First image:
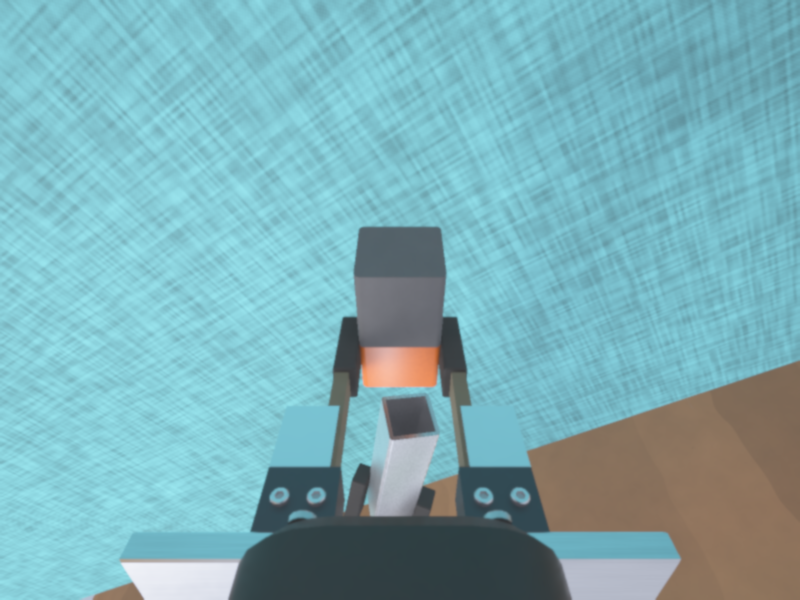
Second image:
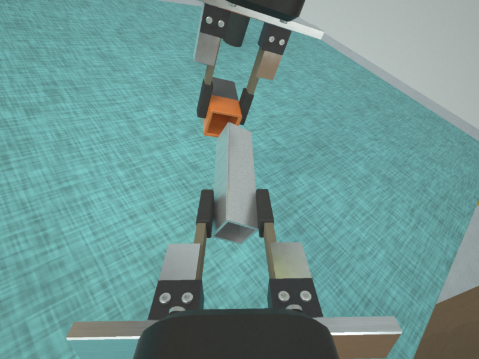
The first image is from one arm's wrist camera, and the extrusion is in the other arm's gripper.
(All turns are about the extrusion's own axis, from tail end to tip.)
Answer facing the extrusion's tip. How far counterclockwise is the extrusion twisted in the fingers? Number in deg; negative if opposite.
29.4
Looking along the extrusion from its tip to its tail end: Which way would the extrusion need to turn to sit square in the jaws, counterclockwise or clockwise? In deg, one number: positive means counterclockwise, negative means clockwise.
-29.4
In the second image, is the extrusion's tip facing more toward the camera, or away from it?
away
